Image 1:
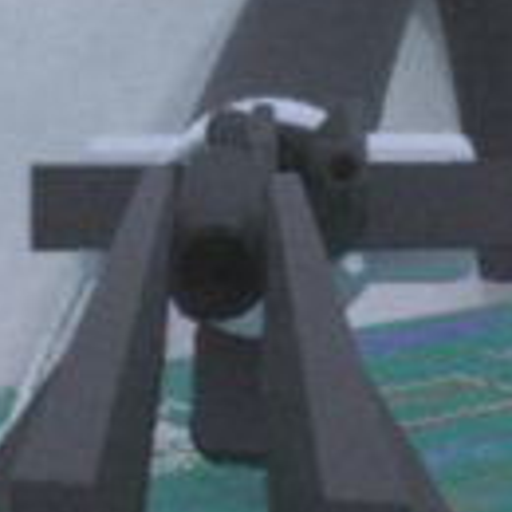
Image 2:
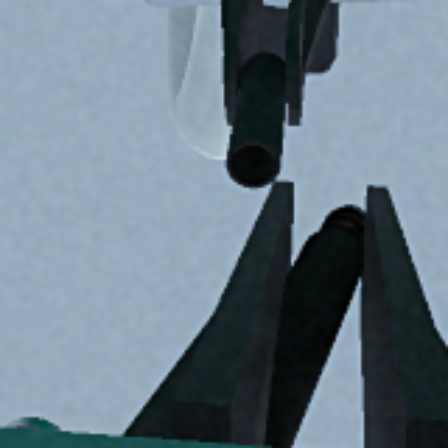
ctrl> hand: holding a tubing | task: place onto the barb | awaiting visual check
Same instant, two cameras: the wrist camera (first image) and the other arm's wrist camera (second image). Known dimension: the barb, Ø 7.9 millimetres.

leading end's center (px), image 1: (221, 183)
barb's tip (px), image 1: (341, 168)
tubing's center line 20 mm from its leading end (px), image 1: (219, 219)
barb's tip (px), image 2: (350, 221)
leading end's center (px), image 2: (253, 165)
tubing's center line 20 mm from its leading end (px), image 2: (259, 118)
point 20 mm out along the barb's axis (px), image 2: (372, 176)
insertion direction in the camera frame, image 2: [-0.30, 0.38, -0.87]
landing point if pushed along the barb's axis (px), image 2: (220, 207)
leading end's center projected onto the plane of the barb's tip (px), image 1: (192, 169)
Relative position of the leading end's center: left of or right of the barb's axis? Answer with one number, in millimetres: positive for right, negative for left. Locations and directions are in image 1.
-22
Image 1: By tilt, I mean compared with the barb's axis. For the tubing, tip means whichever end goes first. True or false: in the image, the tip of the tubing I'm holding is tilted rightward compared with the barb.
True
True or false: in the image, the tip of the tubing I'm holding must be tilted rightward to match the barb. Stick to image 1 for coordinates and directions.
False
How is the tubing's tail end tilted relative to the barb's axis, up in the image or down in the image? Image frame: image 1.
down
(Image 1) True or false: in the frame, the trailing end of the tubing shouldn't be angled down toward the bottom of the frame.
True
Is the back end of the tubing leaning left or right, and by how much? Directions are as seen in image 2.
Left, 12°
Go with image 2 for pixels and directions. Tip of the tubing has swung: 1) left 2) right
2
